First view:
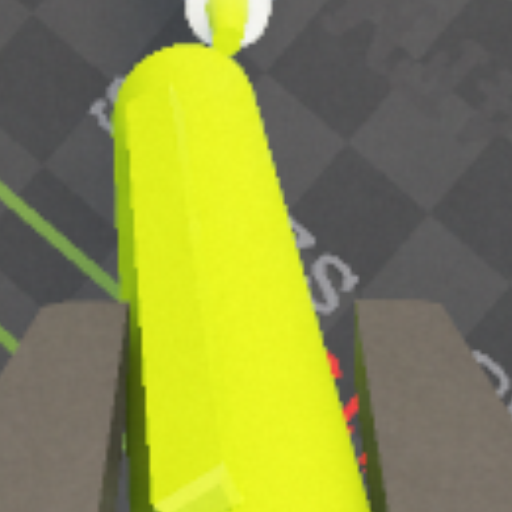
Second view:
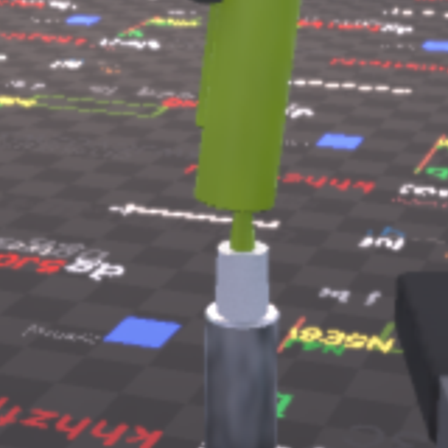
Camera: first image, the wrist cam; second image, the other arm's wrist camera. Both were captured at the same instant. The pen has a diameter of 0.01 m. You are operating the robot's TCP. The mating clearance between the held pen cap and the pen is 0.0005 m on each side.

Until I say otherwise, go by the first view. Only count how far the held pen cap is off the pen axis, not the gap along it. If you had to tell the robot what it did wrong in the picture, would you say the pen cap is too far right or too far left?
I'd say it's too far left.
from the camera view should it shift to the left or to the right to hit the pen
to the right
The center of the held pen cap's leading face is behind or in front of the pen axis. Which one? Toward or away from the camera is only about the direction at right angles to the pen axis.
Behind
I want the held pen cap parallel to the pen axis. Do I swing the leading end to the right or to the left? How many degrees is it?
7° right
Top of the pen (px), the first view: x=227, y=40
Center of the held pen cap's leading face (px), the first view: x=184, y=115
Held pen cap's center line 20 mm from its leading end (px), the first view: x=203, y=234
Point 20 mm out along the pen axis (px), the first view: x=225, y=143
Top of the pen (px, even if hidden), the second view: x=243, y=205
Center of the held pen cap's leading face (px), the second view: x=234, y=201
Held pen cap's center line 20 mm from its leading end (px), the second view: x=248, y=91
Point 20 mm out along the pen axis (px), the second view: x=244, y=98
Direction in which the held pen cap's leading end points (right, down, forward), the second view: [-0.12, 0.99, 0.12]
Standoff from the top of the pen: 3.0 mm
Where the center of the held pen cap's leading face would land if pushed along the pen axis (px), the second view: x=233, y=217
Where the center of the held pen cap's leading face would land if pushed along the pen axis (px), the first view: x=185, y=100
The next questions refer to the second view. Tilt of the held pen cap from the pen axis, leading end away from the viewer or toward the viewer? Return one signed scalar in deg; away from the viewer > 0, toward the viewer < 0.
-3
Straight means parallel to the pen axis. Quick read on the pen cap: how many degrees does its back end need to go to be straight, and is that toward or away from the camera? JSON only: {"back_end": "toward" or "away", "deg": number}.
{"back_end": "toward", "deg": 3}
